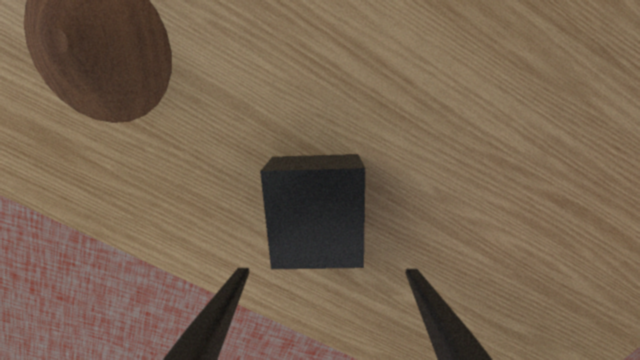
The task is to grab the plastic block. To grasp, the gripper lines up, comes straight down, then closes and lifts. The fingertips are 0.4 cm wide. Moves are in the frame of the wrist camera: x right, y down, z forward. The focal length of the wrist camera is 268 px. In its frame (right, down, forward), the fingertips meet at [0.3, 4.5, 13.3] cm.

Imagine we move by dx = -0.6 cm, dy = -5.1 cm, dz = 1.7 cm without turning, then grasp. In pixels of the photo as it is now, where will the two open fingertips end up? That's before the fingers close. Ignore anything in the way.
[245, 169] and [384, 168]

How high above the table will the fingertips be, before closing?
0.9 cm

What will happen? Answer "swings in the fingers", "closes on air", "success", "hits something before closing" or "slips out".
success

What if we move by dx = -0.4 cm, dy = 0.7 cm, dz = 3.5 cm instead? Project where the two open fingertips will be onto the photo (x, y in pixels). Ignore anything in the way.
[258, 262] and [381, 263]

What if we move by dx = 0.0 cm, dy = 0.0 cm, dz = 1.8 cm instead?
[257, 260] and [395, 261]

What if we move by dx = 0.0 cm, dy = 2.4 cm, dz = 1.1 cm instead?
[254, 308] and [398, 309]

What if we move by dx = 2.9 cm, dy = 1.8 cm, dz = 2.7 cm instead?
[310, 285] and [440, 286]
